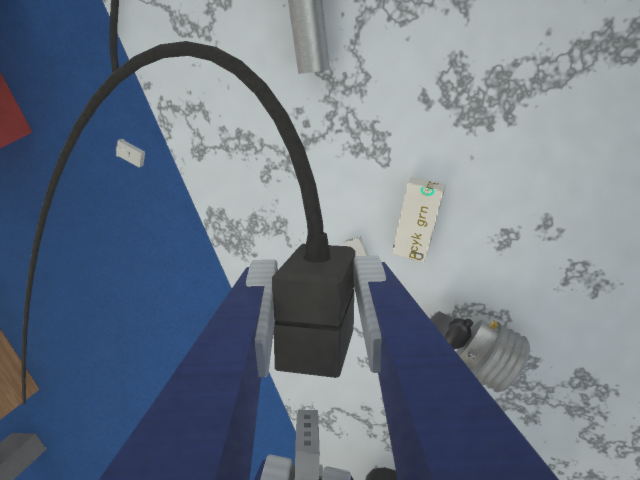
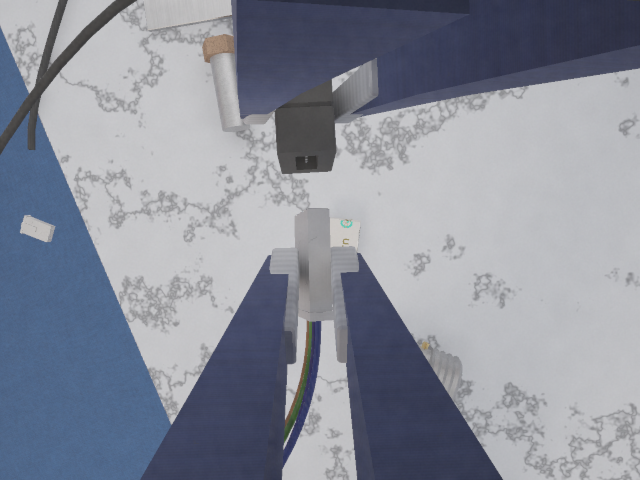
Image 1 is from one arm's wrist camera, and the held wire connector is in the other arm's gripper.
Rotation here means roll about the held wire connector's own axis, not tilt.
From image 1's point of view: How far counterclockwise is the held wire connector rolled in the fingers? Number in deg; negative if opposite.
14.8
